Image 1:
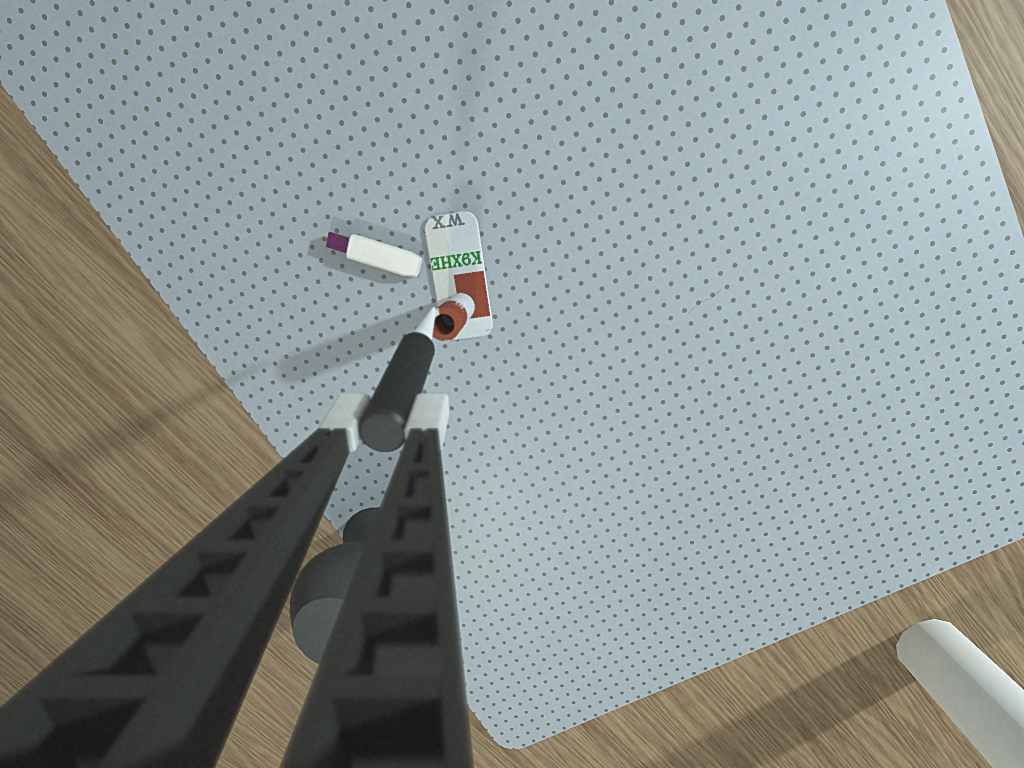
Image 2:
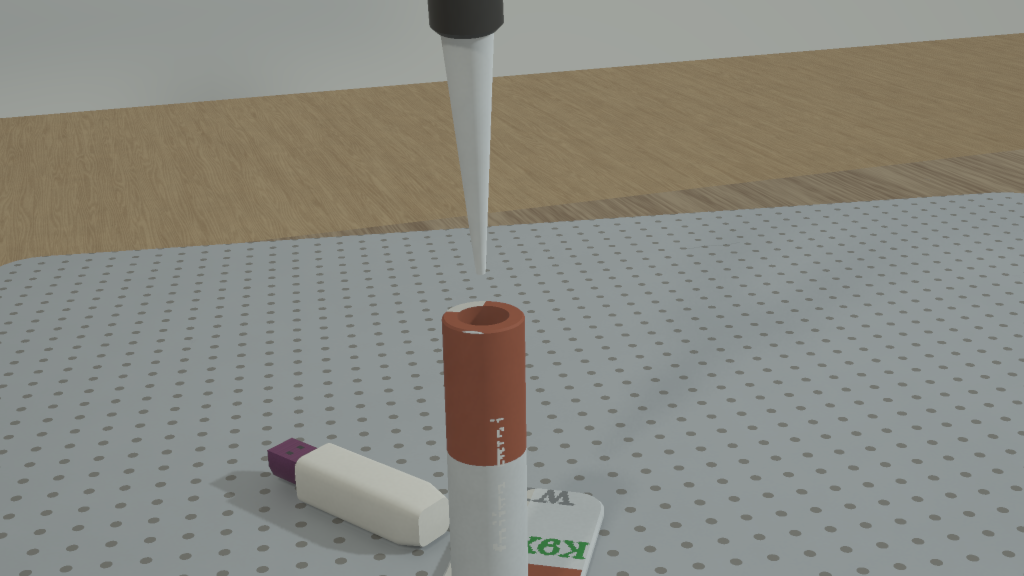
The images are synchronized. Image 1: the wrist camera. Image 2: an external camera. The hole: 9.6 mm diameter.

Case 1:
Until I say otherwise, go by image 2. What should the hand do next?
Tilt the held dropper's back end 10 degrees further from the camera, pivoting on its tip. Move the held dropper 8.1 mm nearer to the camera. Then push it straight in.
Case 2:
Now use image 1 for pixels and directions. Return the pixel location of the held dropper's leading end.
(433, 309)
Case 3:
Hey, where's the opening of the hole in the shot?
(443, 324)
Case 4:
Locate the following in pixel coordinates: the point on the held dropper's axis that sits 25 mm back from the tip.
(425, 327)
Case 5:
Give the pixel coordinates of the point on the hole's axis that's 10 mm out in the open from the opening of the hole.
(440, 328)
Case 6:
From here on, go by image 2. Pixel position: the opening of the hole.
(483, 315)
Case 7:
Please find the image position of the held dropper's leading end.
(480, 272)
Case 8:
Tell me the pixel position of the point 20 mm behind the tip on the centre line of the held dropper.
(475, 174)
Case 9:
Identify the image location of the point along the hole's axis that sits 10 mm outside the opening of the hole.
(481, 263)
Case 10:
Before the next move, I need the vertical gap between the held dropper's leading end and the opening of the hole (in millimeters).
5.3 mm
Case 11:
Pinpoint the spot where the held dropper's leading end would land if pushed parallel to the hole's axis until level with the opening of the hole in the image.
(481, 299)
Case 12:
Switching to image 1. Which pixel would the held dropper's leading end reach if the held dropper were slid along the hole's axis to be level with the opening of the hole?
(435, 307)
